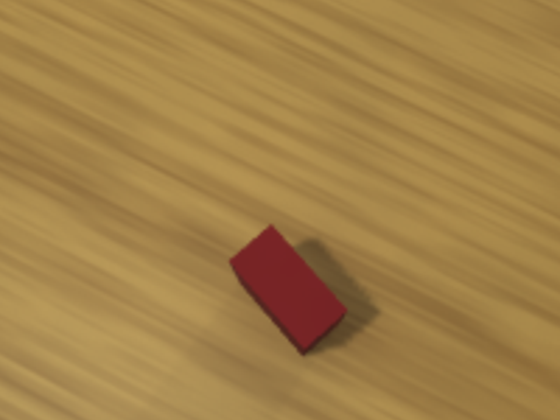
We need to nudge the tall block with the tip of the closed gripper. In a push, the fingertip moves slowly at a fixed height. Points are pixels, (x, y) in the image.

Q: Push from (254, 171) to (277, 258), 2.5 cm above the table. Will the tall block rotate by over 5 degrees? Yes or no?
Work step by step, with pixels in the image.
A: In the image, it goes mostly down.
The center of mass is at (288, 295).
The push's line passes through the center of mass.
Pushing down, through the center of mass, slides it with almost no turn.
Answer: No
